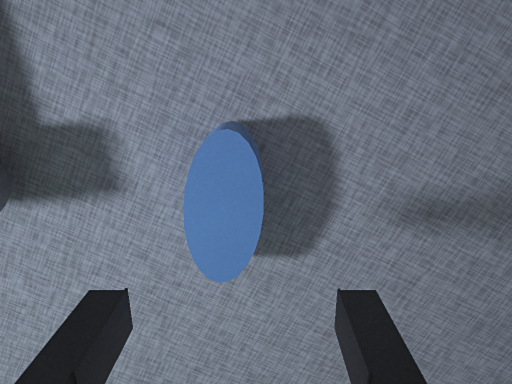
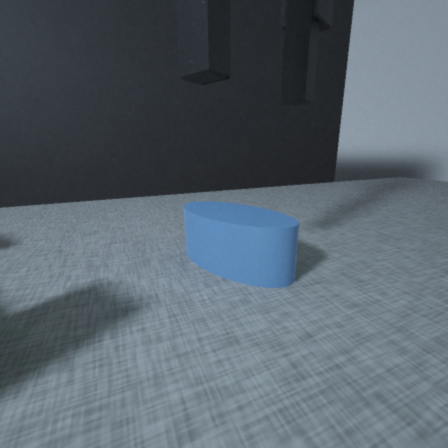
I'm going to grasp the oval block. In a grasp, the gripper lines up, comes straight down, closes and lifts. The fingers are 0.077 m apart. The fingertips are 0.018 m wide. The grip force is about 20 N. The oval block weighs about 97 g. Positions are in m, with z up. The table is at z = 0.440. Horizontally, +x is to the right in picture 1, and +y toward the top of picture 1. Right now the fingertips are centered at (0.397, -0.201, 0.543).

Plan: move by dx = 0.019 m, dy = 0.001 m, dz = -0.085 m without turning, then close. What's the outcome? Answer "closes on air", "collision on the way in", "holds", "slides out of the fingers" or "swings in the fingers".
collision on the way in

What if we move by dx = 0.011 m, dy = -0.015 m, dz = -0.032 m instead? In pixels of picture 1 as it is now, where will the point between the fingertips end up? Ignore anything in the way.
(261, 292)

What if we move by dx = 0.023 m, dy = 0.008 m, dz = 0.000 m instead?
(293, 290)

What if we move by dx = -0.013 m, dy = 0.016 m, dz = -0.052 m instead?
(213, 215)
